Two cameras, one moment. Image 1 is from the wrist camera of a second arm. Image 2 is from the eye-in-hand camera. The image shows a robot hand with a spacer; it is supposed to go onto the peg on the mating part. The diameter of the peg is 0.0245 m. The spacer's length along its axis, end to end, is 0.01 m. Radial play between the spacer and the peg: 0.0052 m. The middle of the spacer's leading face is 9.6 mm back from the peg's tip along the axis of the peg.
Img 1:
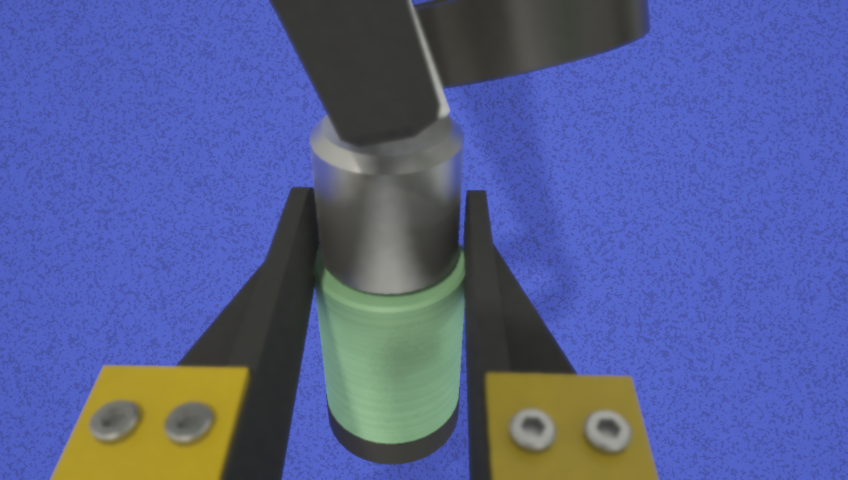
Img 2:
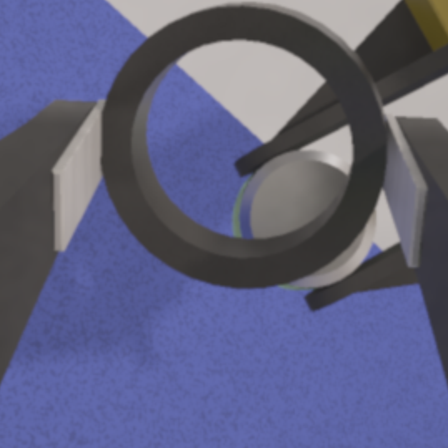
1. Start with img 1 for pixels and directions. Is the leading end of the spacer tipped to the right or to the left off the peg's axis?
Right
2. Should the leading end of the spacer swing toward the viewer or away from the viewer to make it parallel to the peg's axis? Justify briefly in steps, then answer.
If it were straight, the spacer would be seen about 69° from end-on
It's seen about 84° from end-on
Its tail end leans 84 - 69 = 15° away from the viewer, so its leading end points toward the viewer
=> Away
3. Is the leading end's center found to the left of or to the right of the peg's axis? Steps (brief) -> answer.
Leading end at [493, 58], peg at [386, 123]
Gap along the axis ≈ 9.6 mm
Pushed straight on, it lands at [488, 116]
Its miss has a component of 101.9 px to the right
Scale that way ≈ 6.28 px/mm
Offset = 101.9 / 6.28 = 16.2 mm
=> Right
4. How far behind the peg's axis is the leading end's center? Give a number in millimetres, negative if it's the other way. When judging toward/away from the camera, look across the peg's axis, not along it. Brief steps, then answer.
Leading end at [493, 58], peg at [386, 123]
Gap along the axis ≈ 9.6 mm
Pushed straight on, it lands at [488, 116]
Its miss has a component of 9.9 px away from the viewer
Scale that way ≈ 2.85 px/mm
Offset = 9.9 / 2.85 = 3.5 mm
=> 3.5
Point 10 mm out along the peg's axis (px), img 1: [385, 62]
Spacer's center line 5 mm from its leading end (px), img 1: [487, 25]
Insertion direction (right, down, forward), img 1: [-0.01, 0.80, 0.60]
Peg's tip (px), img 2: [308, 217]
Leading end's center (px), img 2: [249, 138]
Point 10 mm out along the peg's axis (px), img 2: [312, 215]
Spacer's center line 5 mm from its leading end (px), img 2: [244, 145]
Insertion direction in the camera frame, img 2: [-0.02, 0.14, 0.99]
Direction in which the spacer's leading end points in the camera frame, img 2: [0.12, -0.19, 0.97]
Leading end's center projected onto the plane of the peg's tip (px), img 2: [249, 145]
